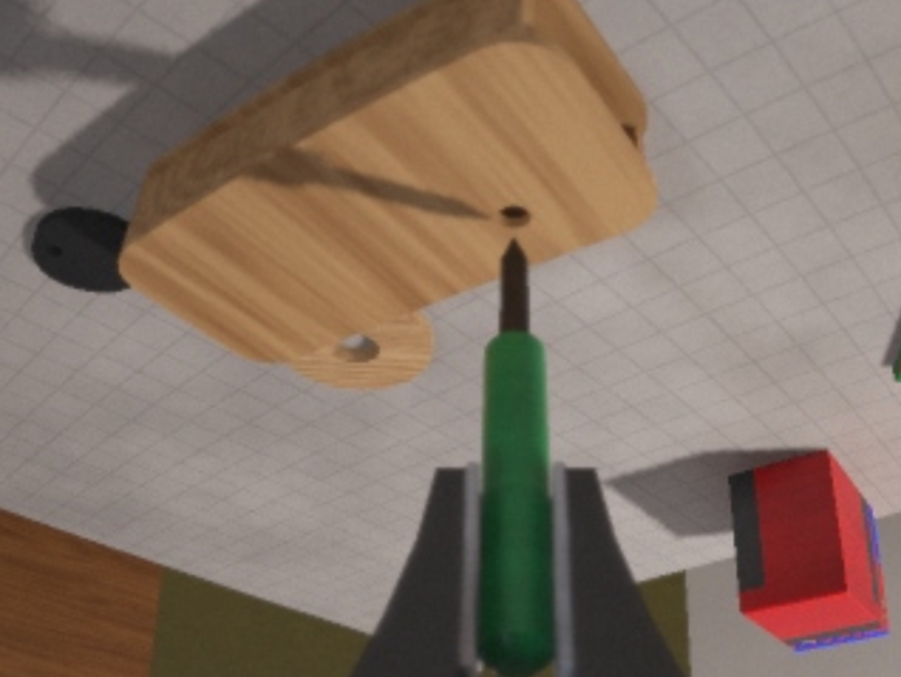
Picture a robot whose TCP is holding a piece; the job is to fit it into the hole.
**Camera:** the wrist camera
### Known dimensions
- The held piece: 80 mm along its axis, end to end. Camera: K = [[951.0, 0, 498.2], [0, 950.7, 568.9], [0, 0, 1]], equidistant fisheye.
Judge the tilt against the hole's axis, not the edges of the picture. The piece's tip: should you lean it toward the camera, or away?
toward
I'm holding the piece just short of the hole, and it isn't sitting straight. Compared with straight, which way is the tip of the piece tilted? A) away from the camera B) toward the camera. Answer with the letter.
A
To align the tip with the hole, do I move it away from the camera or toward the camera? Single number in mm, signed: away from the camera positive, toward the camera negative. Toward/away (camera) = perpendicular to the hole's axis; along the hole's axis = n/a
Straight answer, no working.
-1.1
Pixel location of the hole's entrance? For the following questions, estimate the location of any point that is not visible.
(514, 217)
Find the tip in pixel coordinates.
(513, 239)
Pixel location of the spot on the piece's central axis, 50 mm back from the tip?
(515, 461)
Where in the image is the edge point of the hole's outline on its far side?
(514, 228)
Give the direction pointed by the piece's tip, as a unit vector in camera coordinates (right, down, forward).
[0.01, -0.80, 0.60]
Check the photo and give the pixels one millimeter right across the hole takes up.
6.1
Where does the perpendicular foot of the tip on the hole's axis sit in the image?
(514, 234)
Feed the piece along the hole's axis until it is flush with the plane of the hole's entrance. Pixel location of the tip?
(514, 221)
